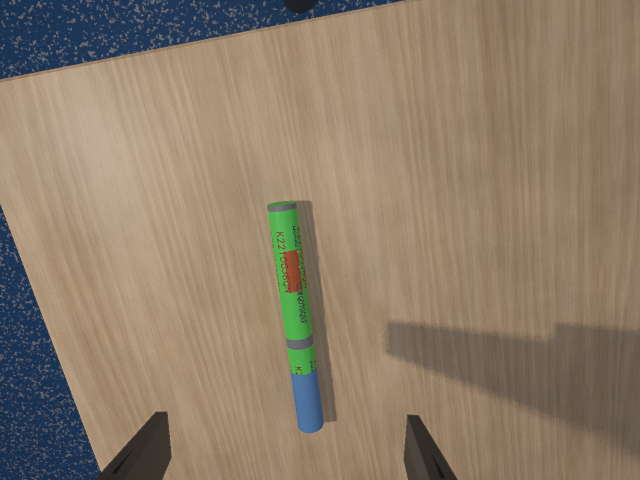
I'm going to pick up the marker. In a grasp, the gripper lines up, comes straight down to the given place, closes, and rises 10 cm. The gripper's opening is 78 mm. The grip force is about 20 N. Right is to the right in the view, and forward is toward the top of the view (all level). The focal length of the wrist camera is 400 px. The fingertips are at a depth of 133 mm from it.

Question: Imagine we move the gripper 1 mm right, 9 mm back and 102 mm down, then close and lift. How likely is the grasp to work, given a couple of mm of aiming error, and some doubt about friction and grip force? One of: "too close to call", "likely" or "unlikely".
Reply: too close to call

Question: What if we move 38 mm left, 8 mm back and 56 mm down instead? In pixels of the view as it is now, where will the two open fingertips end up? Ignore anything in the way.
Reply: (135, 362) and (300, 365)

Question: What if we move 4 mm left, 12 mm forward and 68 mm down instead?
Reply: (209, 313) and (369, 316)

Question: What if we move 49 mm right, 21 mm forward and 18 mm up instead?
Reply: (318, 416) and (603, 420)

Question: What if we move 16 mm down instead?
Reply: (185, 403) and (396, 405)

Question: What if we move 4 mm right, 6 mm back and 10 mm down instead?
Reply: (193, 428) and (410, 431)

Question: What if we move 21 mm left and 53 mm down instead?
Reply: (165, 352) and (335, 354)

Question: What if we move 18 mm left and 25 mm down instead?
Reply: (148, 388) and (347, 390)
